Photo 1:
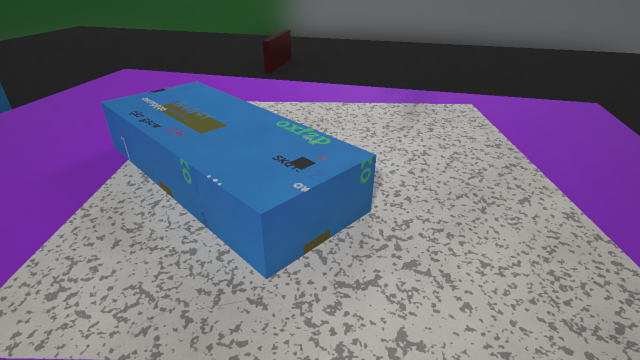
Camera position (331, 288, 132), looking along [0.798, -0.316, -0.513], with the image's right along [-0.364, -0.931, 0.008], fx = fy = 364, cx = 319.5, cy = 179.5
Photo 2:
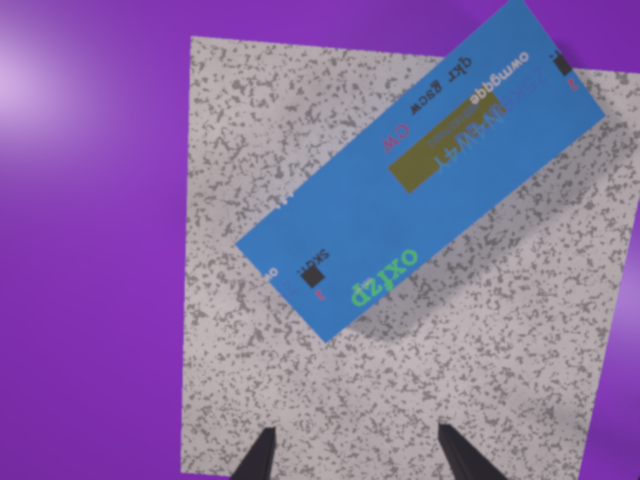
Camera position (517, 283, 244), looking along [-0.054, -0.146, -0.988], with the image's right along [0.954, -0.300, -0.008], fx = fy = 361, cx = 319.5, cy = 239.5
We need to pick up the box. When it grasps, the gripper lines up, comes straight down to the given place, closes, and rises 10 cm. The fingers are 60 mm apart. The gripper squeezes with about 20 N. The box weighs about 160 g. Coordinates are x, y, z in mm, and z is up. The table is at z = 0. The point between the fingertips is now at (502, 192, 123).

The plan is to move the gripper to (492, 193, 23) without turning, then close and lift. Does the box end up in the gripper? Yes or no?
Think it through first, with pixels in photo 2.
Open fingertips: (280, 329) and (372, 327)
Their height above the table: 23 mm
Way in: clear.
The fingers overlap it by 16 mm from their tips.
They meet a corner or a slope.
That's too steep for friction to hold.
Answer: No

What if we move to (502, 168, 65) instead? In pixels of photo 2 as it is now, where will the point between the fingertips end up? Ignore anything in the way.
(359, 397)

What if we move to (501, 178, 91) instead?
(356, 411)

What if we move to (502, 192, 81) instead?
(348, 374)

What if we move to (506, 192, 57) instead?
(353, 348)

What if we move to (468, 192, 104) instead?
(276, 424)

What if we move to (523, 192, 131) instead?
(416, 431)

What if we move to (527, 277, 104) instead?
(349, 189)
